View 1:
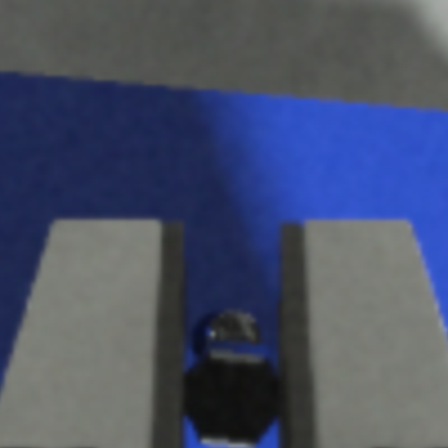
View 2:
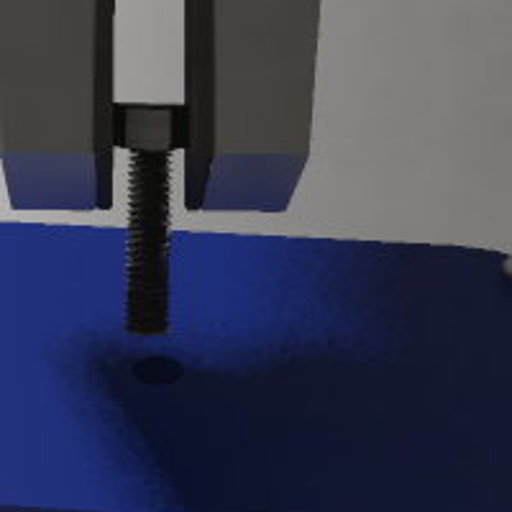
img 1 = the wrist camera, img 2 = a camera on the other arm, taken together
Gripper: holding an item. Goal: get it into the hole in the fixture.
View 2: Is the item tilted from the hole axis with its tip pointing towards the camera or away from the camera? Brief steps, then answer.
If it were straight, the item would be seen about 57° from end-on
It's seen about 81° from end-on
Its rear end leans 81 - 57 = 24° away from the camera, so its tip points towards the camera
Answer: towards
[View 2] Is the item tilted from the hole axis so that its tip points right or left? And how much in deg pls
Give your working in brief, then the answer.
Tip at (146, 332)
10 mm back along its center line: (149, 214)
If it were straight, that would be at (148, 230)
The difference has a component of 0.0 px left
At about 12.11 px/mm, that's 0.0 / 12.11 = 0.0 mm
Its rear end leans asin(0.0 / 10) = 0° that way
Answer: 0 deg
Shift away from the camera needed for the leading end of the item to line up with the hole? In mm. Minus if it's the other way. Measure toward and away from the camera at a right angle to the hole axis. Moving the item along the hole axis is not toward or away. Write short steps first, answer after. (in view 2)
Tip at (146, 332), hole at (158, 370)
Gap along the axis ≈ 3.5 mm
Pushed straight in, it lands at (146, 367)
Its miss has a component of 3.0 px away from the camera
Scale that way ≈ 6.64 px/mm
Offset = 3.0 / 6.64 = 0.5 mm
Answer: -0.5
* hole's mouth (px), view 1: (219, 340)
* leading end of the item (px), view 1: (233, 336)
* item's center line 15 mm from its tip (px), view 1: (232, 385)
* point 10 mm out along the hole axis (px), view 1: (219, 311)
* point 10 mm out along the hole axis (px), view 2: (160, 270)
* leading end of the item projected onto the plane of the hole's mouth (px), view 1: (233, 346)
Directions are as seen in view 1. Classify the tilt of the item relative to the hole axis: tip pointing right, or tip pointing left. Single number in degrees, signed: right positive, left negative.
+1
